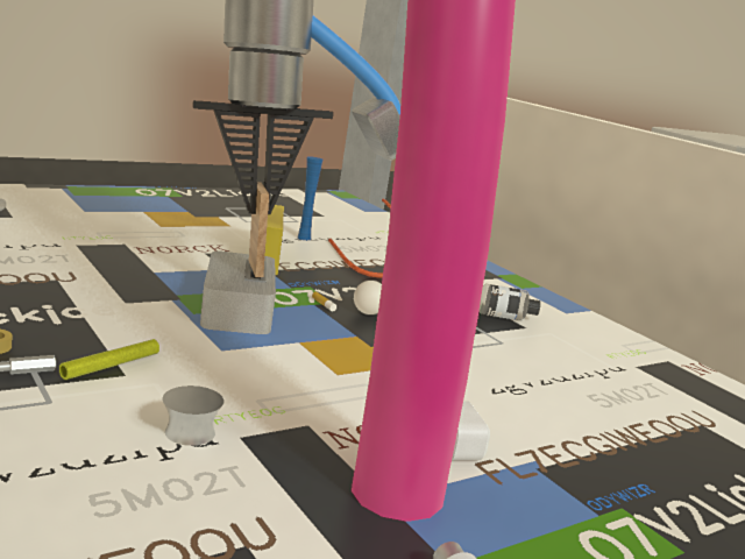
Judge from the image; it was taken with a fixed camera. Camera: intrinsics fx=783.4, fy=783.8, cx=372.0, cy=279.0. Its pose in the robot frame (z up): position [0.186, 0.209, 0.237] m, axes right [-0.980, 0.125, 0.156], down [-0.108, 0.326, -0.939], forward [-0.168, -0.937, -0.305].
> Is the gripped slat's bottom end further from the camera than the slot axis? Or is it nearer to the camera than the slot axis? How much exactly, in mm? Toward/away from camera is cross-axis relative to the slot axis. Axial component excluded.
Hard to tell from this view: probably between 7.0 mm nearer and 6.0 mm further. A closer look or another angle would help.
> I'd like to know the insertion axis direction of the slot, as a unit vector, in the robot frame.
[0.00, 0.00, -1.00]
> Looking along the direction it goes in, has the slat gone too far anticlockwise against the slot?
Yes
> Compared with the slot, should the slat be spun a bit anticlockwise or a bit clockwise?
clockwise
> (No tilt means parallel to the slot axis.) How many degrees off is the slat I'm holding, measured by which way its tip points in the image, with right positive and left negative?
3°
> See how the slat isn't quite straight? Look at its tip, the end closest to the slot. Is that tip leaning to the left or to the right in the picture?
Right
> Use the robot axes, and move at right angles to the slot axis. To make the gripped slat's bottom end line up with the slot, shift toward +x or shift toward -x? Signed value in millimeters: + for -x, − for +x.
+0.1
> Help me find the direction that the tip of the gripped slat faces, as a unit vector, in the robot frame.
[-0.05, 0.00, -1.00]
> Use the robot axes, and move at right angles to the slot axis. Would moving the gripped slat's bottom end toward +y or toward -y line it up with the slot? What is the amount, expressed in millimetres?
Can't tell exactly from this view: probably between 8.0 mm -y and 5.0 mm +y. I'd look again from closer, or from another side.
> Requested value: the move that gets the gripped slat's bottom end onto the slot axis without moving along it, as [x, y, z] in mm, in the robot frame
[-0.1, -2.4, 0.0]
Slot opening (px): (255,269)
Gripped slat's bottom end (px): (255,268)
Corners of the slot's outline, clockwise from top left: (251,261), (260,262), (259,278), (250,277)
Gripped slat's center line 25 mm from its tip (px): (257,239)
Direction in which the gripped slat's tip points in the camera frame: [-0.11, 0.94, 0.32]
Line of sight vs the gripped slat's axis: 72 degrees
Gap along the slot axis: 1.5 mm
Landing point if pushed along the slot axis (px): (255,270)
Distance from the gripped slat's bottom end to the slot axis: 2.4 mm
